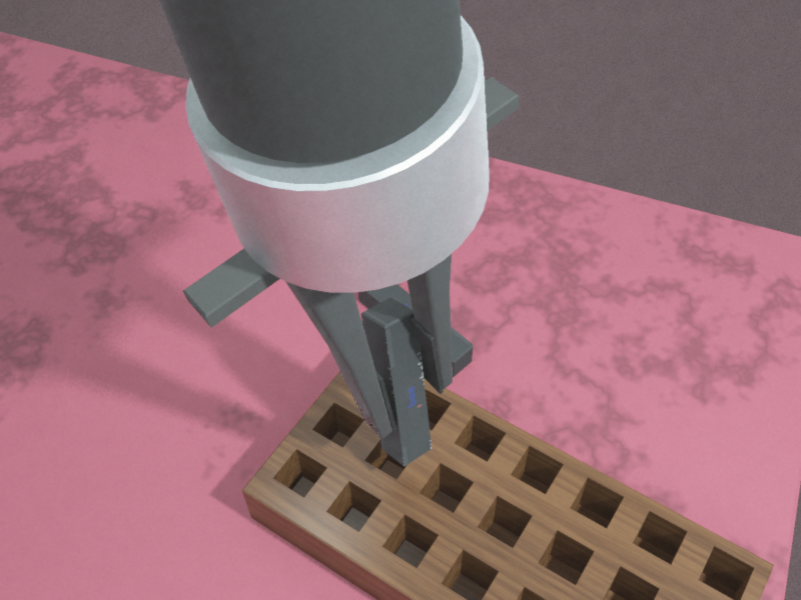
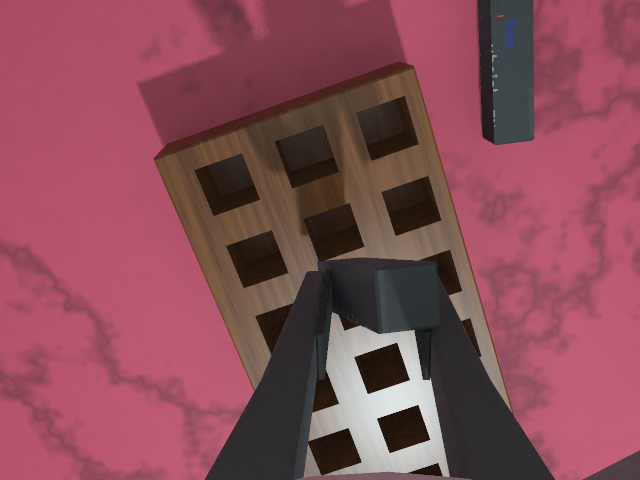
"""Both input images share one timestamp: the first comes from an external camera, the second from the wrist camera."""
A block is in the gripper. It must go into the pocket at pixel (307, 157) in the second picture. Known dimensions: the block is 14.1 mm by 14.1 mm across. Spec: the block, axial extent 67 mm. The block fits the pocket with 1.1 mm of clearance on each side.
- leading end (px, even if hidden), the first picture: [407, 450]
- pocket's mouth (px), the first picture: [338, 424]
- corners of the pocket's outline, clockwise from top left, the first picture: [334, 402], [364, 419], [342, 447], [312, 429]
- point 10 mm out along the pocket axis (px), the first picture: [336, 412]
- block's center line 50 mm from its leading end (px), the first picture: [393, 349]
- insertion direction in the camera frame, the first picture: [0.02, 0.61, 0.79]
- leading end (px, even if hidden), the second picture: [340, 281]
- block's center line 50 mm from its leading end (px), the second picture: [386, 292]
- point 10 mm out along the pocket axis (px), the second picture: [308, 163]
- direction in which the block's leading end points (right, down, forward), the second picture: [-0.19, 0.01, 0.98]
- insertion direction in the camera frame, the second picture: [-0.06, -0.31, 0.95]
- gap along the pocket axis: 18.5 mm
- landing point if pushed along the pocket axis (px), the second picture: [336, 261]
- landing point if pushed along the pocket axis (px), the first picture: [407, 471]

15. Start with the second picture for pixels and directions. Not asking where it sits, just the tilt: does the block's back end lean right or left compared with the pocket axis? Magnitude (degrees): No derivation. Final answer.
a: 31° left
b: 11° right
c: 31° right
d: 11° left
b

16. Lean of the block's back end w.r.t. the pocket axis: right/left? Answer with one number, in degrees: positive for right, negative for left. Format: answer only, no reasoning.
11

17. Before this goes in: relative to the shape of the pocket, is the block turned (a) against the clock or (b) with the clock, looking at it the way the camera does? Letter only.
b

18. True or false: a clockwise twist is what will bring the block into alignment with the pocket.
False

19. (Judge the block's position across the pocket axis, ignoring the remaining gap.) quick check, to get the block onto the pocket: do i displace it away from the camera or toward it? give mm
toward the camera, 37.1 mm

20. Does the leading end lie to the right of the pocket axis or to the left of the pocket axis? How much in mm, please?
right, 1.7 mm

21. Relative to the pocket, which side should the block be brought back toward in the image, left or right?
Left

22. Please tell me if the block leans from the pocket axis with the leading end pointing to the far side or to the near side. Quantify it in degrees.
far side, 17°

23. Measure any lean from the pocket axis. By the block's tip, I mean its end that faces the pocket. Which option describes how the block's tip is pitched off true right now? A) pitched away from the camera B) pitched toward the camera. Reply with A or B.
A
